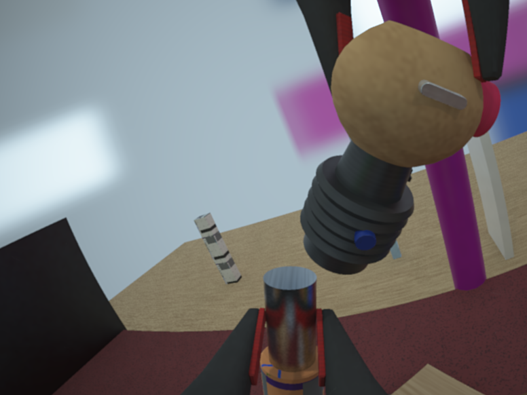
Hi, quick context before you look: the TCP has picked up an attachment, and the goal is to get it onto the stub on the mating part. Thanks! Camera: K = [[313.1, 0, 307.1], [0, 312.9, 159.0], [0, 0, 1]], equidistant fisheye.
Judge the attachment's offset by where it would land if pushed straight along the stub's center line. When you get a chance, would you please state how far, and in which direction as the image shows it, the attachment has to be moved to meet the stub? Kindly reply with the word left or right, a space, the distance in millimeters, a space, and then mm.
left 16 mm

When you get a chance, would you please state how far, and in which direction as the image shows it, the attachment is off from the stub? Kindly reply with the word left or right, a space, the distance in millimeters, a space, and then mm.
right 16 mm

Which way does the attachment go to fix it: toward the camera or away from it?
Toward the camera, 7 mm.

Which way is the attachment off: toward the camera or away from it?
Away from the camera, 7 mm.

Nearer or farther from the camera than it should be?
farther

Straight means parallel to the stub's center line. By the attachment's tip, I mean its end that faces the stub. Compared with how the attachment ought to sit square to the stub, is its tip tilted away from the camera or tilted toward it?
Away from the camera

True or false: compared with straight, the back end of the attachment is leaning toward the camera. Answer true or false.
true

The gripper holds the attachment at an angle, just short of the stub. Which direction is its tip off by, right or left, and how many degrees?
Left, 17.2 degrees
